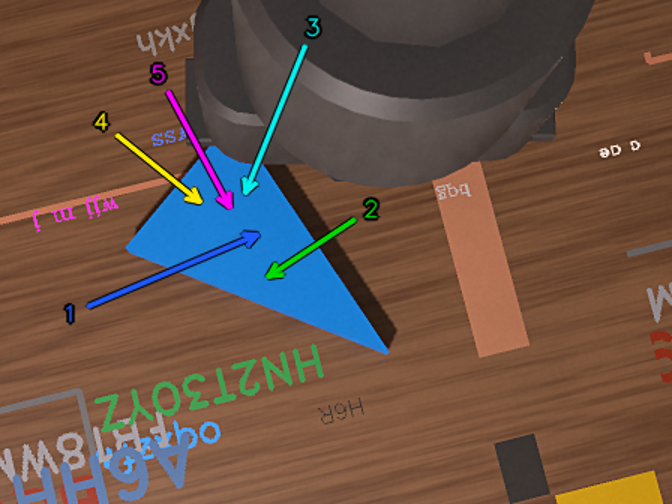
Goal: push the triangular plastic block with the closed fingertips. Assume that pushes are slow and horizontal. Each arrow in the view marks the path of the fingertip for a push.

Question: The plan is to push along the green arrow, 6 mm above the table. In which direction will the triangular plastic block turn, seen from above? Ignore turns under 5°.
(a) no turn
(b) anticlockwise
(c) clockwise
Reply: c
